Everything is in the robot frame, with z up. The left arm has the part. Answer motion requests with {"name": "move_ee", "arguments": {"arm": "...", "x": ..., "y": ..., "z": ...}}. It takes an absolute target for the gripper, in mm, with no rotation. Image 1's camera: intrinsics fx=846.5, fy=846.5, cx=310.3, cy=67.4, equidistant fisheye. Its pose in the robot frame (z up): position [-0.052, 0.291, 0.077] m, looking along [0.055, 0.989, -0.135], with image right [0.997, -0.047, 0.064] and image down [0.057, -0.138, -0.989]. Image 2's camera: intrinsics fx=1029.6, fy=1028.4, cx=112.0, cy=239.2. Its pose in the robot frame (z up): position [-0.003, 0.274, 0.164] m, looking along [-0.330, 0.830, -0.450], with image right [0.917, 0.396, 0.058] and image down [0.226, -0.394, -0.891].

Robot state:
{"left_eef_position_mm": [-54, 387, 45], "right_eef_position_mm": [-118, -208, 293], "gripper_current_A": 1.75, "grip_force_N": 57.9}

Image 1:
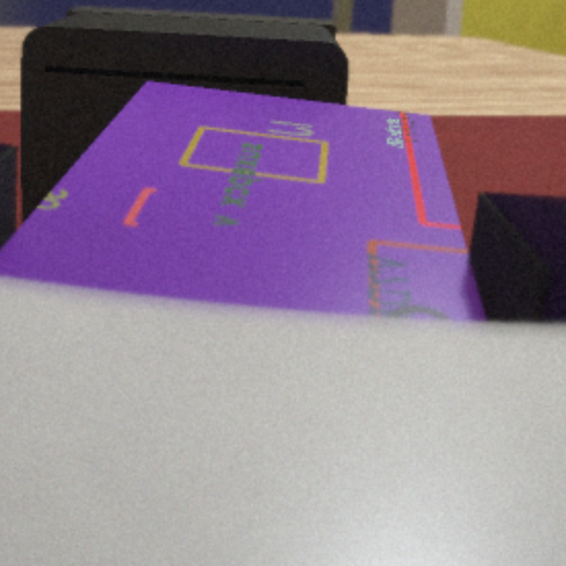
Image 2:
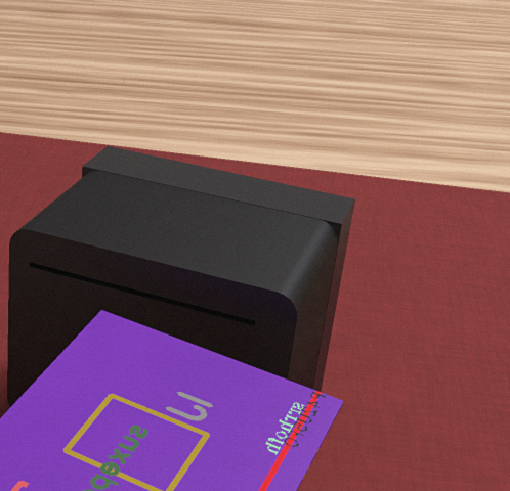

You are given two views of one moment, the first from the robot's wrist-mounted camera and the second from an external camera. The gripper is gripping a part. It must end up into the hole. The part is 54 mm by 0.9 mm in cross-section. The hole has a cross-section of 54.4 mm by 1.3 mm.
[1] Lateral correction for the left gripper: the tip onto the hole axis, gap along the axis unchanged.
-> {"name": "move_ee", "arguments": {"arm": "left", "x": -77, "y": 387, "z": 46}}
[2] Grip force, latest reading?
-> 57.9 N
